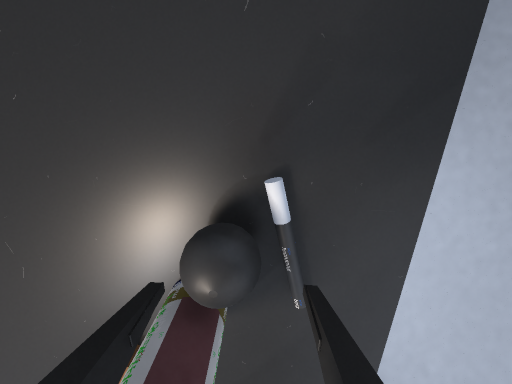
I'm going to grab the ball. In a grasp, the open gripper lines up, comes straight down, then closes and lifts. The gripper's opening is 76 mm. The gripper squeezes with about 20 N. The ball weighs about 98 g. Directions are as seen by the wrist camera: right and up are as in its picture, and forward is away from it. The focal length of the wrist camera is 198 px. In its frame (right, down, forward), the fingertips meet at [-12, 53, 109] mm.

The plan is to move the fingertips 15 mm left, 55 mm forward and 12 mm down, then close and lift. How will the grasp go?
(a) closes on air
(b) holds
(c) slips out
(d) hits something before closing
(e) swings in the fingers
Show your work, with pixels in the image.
Open fingertips: [177, 269] and [269, 270]
Their height above the table: 42 mm
Way in: clear.
The fingers overlap it by 26 mm from their tips.
Width at the pads: 65 mm
Once gripped, the pads press on it about 10° from head-on.
Weight: about 98 g
Center of mass: [221, 262], 1 mm horizontally from the middle of where it's gripped
The pads can hold that.
Answer: b

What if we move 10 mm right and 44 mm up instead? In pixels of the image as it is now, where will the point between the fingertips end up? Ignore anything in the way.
[251, 206]

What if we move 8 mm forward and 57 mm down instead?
[235, 378]

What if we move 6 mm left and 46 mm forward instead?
[232, 259]
